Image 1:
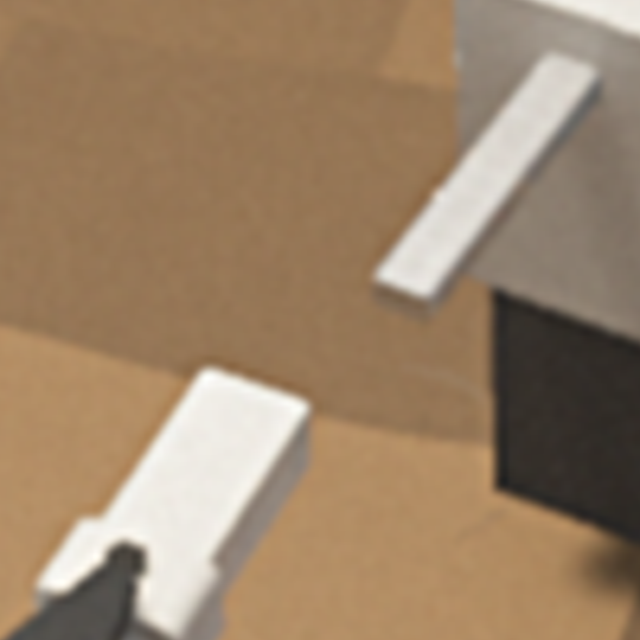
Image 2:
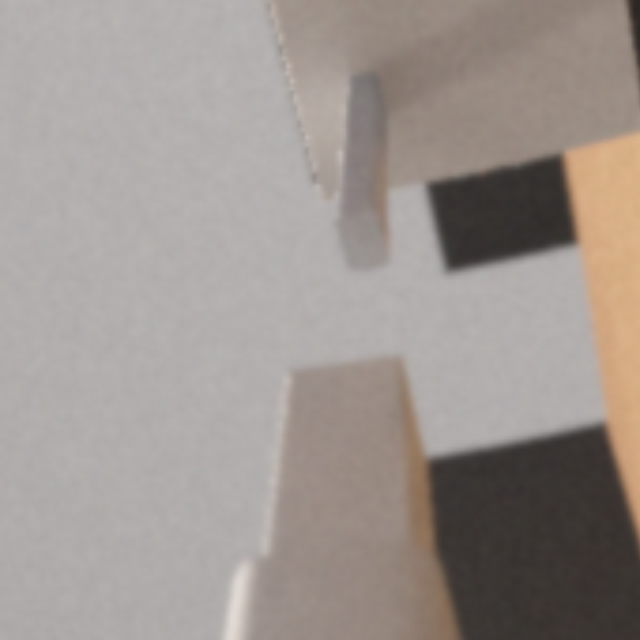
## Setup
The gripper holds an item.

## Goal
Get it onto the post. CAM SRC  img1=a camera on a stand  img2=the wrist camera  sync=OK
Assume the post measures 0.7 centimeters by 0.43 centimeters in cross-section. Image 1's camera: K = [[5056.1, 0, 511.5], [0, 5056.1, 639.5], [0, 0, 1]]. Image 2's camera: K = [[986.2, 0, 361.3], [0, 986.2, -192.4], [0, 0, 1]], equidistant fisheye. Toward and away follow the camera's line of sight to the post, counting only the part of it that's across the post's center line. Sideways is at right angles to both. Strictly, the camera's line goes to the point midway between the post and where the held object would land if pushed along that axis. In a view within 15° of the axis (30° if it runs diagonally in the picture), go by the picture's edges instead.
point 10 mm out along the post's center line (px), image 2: (360, 295)

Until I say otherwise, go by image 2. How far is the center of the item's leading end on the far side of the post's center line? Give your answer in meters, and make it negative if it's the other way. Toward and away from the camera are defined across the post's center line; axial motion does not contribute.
+0.0045
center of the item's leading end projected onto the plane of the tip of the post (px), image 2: (362, 278)
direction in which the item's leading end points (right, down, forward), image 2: [0.00, -0.03, 1.00]
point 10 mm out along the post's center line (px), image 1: (354, 361)
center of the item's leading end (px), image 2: (358, 417)
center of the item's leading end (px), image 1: (259, 415)
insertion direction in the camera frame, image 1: [0.47, -0.67, 0.58]
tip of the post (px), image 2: (362, 241)
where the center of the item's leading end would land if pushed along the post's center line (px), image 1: (364, 280)
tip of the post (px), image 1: (401, 300)

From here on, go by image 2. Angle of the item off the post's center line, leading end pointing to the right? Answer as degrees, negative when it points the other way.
-1
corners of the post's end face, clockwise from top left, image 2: (333, 215), (376, 208), (391, 266), (349, 273)
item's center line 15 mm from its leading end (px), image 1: (193, 516)
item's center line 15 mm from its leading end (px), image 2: (356, 538)

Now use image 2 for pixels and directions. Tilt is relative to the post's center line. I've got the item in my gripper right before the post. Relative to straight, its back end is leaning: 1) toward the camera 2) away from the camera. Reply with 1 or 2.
1

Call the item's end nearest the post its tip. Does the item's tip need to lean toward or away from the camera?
It needs to lean toward the camera.
